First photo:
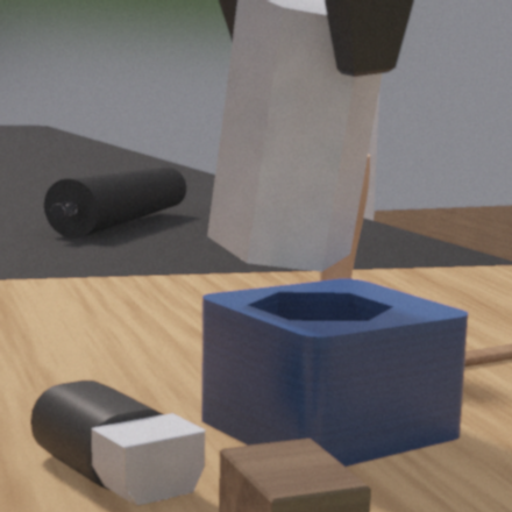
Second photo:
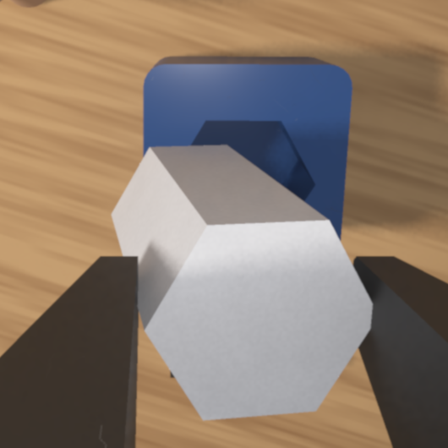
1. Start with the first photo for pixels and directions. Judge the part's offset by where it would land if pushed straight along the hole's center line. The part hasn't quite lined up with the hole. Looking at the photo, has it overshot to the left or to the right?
It has overshot to the left.
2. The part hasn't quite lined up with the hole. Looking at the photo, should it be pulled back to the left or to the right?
It should be pulled back to the right.
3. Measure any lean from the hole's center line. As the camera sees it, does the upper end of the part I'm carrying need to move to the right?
No
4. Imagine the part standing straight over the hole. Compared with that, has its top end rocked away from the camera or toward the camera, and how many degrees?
Toward the camera, 9 degrees.
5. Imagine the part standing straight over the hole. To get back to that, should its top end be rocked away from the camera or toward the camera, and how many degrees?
Away from the camera, 9 degrees.
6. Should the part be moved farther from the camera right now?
No
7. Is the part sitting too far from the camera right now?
Yes
